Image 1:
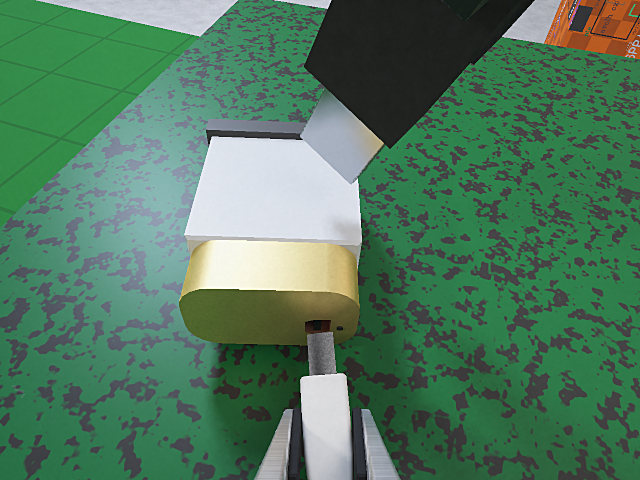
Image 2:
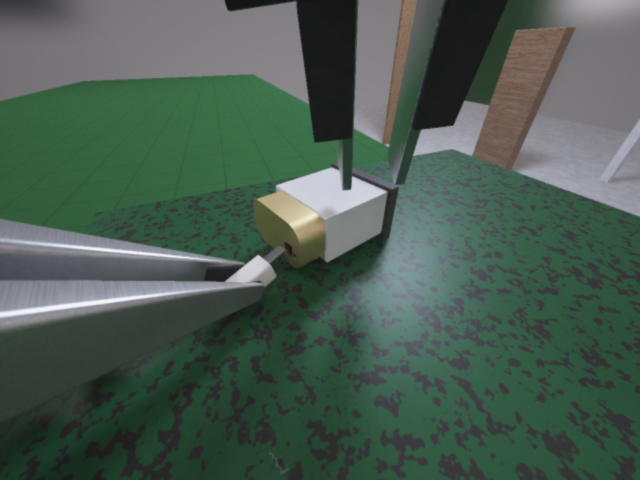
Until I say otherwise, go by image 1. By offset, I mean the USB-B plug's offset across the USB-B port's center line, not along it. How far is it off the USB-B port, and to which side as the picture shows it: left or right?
1 mm to the right

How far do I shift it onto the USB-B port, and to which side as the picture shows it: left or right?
1 mm to the left

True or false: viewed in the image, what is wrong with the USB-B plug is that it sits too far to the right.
True

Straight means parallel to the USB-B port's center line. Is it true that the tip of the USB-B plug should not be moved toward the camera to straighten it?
Yes

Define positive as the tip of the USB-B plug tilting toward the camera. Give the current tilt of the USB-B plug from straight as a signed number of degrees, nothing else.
14

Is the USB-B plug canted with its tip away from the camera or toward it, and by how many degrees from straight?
Tip toward the camera, 14°

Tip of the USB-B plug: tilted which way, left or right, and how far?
5° to the left

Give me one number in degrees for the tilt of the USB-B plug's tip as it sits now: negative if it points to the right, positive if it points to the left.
+5°
